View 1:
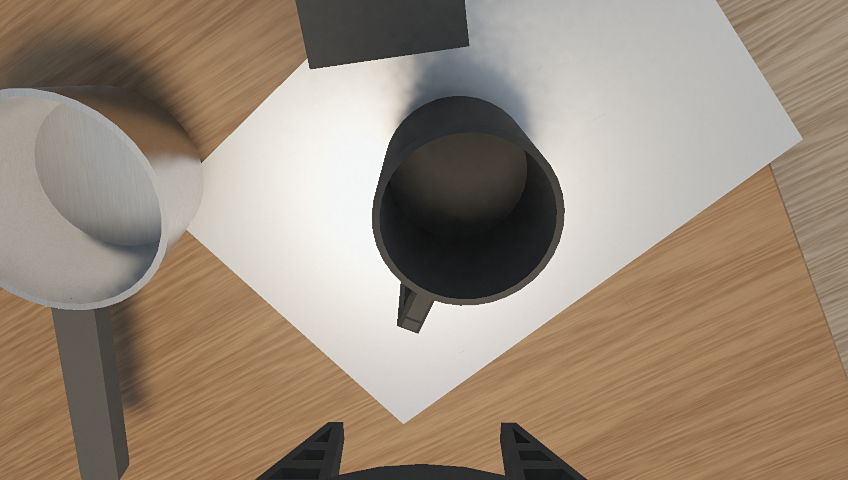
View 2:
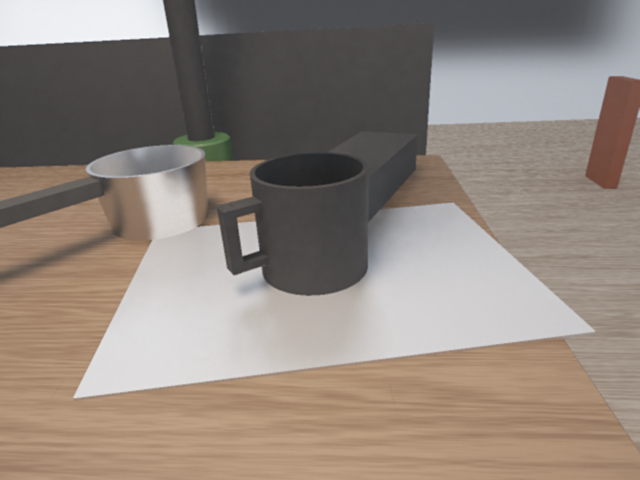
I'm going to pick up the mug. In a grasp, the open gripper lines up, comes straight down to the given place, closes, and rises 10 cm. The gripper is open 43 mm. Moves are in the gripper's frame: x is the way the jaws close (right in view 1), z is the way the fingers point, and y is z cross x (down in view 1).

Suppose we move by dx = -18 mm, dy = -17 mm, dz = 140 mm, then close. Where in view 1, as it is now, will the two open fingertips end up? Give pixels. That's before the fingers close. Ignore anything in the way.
[342, 206] and [429, 206]

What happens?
It's held firmly, and lifts cleanly.

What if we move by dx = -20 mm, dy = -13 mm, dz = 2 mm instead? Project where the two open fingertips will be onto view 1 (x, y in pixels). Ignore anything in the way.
[266, 388] and [426, 388]

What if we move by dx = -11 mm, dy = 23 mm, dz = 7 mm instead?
[314, 475] and [457, 475]

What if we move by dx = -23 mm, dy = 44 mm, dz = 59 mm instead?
[311, 416] and [418, 416]
